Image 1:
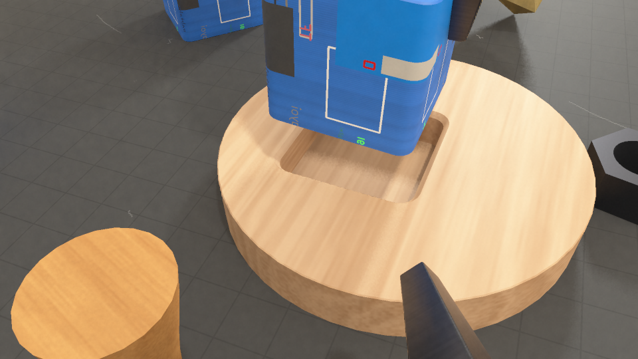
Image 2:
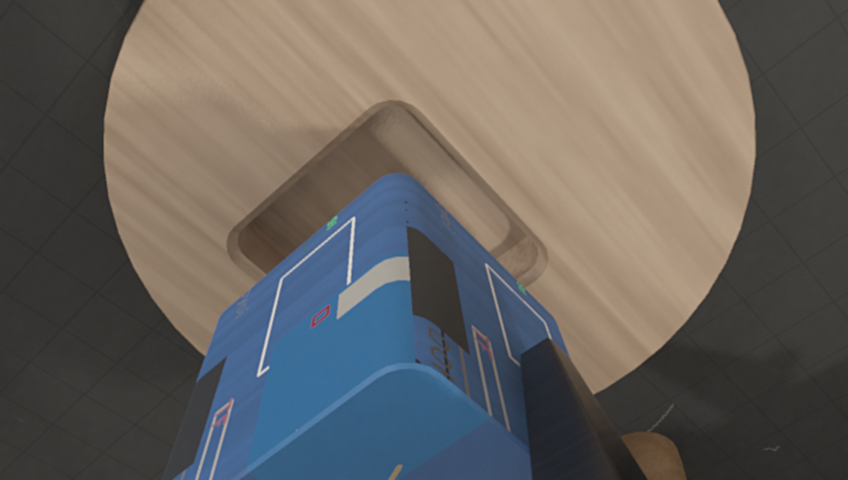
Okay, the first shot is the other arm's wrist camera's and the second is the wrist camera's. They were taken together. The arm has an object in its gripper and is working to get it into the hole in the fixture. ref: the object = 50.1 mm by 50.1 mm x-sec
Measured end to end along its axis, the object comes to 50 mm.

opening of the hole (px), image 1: (364, 139)
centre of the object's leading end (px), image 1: (361, 95)
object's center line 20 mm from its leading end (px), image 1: (365, 44)
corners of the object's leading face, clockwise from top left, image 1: (323, 44), (448, 75), (409, 160), (263, 116)
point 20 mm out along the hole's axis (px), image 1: (366, 95)
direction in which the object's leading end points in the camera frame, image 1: [-0.02, 0.69, 0.72]
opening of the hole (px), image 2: (388, 254)
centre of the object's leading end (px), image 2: (391, 327)
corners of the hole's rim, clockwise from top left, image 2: (224, 246), (395, 98), (549, 262), (383, 376)
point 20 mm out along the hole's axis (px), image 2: (384, 309)
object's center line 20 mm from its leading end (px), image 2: (392, 398)
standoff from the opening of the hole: 22 mm
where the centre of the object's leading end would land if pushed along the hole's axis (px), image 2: (394, 265)
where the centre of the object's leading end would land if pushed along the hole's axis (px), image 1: (359, 143)
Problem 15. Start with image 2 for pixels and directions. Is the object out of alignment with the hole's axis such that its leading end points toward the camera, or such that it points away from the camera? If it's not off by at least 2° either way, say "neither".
neither
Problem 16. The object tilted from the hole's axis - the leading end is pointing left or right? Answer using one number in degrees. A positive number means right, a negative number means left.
-3
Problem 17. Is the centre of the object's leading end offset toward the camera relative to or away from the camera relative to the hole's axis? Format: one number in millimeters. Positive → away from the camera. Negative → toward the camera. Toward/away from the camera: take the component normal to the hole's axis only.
3
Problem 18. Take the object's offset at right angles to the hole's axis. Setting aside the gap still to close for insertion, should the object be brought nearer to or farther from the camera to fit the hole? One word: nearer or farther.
nearer
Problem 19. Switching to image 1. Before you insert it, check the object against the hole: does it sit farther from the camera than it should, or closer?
Closer
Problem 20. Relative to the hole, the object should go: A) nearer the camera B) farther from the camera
B
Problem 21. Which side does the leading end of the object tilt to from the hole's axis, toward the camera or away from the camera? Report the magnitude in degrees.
2° away
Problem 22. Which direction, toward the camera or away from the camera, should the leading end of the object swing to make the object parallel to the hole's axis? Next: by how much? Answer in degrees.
2° toward
